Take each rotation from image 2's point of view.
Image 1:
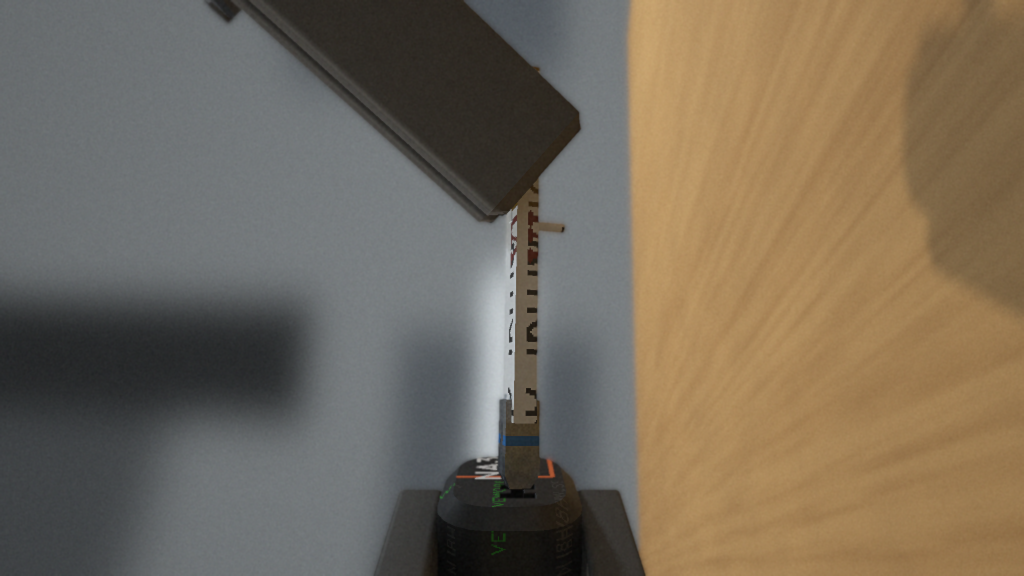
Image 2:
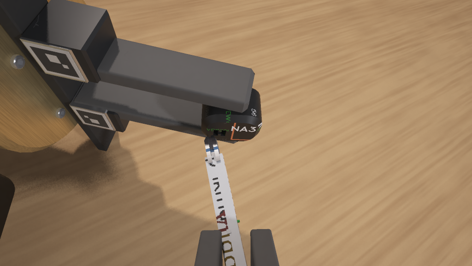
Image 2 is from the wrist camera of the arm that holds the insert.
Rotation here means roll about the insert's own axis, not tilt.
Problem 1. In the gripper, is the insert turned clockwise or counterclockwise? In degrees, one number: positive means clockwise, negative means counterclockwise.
-5.9

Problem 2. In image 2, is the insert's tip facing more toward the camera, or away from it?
away
